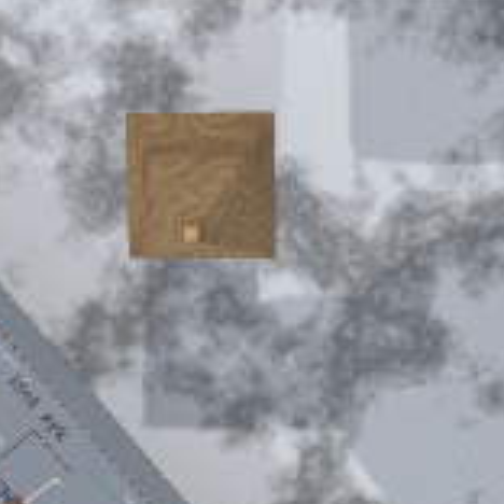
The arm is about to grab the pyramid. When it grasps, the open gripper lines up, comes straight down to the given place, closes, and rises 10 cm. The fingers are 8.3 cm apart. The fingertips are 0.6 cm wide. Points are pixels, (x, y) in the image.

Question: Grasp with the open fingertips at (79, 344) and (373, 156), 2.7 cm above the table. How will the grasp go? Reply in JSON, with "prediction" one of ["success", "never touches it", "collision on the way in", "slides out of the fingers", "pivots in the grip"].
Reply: {"prediction": "slides out of the fingers"}
